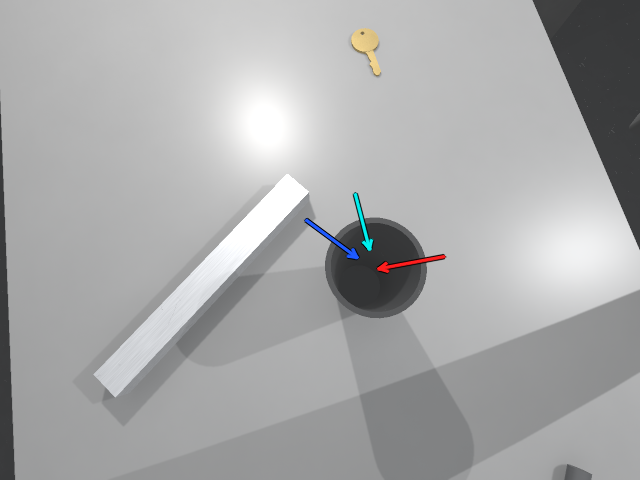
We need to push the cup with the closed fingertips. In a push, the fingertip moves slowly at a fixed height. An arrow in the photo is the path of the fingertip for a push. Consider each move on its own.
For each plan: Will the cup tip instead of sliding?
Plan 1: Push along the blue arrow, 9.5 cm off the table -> Yes.
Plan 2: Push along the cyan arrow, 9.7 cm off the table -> Yes.
